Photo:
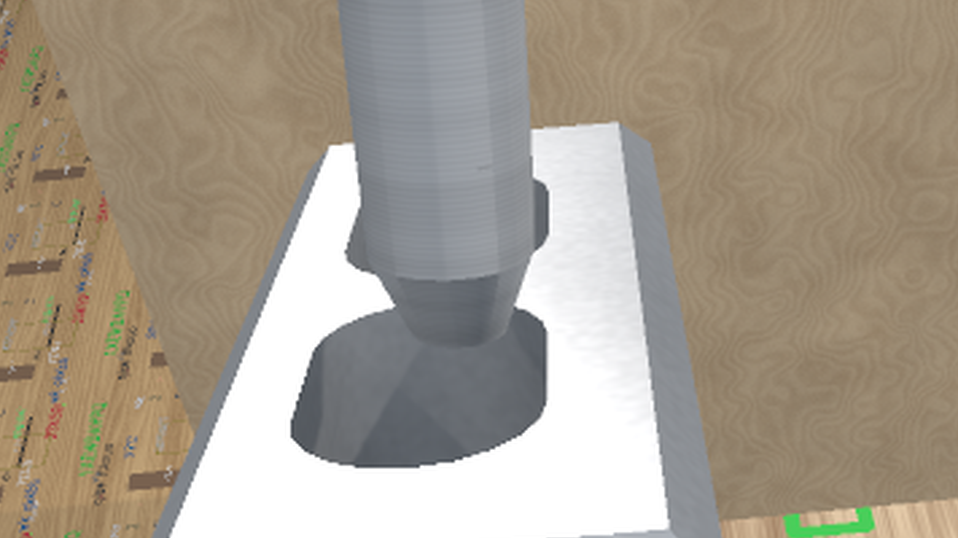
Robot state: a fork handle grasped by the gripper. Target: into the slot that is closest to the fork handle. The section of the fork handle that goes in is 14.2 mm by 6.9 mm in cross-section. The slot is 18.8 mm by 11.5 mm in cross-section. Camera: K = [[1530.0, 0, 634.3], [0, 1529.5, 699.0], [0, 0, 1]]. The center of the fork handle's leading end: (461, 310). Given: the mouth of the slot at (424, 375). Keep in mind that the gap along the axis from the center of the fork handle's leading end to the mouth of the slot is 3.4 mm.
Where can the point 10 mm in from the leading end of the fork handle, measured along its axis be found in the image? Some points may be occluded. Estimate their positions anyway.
(442, 74)

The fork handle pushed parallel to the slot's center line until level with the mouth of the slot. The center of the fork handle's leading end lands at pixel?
(471, 380)

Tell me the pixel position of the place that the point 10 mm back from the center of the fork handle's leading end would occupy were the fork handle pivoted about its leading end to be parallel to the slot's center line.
(428, 75)

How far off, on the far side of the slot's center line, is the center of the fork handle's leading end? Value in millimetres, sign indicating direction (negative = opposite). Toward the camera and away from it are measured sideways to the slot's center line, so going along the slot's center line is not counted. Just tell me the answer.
-1

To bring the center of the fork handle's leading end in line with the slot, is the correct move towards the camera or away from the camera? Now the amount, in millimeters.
away, 1 mm

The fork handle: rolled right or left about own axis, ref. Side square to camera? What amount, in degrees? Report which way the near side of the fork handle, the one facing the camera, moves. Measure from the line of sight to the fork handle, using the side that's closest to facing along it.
left, 4°

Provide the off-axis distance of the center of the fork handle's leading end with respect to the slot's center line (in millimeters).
2 mm
